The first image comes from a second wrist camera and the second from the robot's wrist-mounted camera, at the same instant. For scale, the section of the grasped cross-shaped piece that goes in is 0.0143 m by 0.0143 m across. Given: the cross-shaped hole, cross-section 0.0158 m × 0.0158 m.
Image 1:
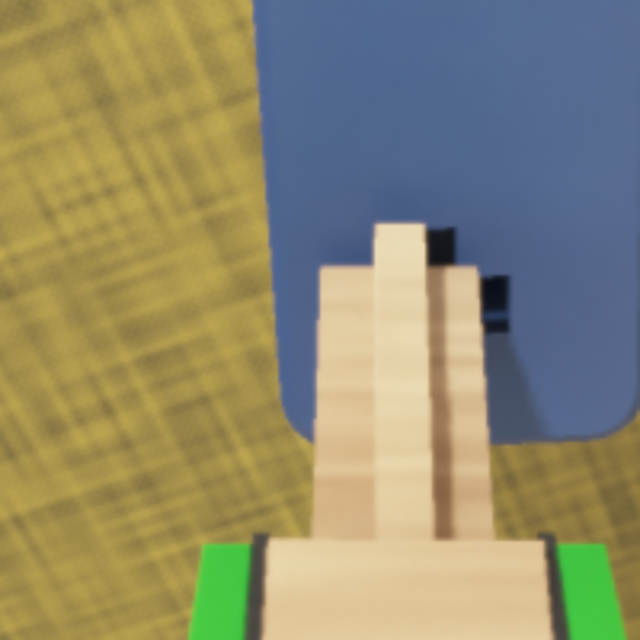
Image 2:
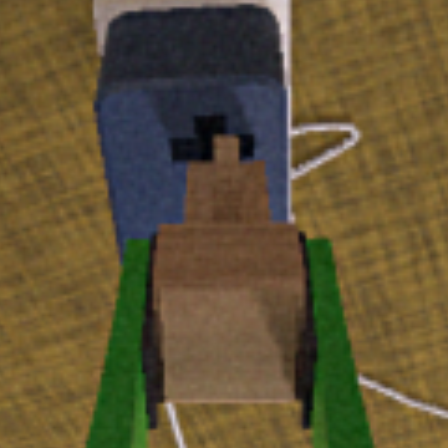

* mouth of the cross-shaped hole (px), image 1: [426, 307]
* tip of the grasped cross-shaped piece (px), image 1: [398, 286]
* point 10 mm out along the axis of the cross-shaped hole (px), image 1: [429, 350]
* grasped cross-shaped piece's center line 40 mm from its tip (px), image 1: [403, 604]
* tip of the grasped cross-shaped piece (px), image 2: [226, 172]
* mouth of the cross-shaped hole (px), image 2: [211, 148]
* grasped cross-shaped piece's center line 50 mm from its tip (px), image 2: [228, 306]
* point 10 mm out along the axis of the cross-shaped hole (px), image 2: [211, 182]
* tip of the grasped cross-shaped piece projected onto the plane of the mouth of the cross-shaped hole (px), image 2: [226, 162]
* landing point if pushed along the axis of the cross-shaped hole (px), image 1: [398, 274]

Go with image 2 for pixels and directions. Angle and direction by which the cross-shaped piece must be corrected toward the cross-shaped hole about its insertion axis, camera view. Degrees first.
3° counterclockwise

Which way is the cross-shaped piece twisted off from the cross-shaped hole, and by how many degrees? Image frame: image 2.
Clockwise, 3°

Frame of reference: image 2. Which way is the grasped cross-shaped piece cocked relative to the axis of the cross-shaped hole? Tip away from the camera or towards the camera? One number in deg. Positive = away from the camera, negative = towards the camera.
+16

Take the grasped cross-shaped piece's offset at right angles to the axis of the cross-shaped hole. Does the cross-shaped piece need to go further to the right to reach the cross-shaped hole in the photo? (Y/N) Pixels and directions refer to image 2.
N

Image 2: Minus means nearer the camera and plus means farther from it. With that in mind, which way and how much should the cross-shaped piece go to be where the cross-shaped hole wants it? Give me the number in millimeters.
-3.3 mm

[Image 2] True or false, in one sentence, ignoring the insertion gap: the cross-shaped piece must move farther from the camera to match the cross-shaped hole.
False, it must not move farther from the camera.

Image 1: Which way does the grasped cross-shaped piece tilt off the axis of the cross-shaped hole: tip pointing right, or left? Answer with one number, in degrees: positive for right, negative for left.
+1

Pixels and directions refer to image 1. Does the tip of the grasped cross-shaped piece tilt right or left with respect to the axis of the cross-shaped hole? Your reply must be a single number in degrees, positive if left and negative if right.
-1
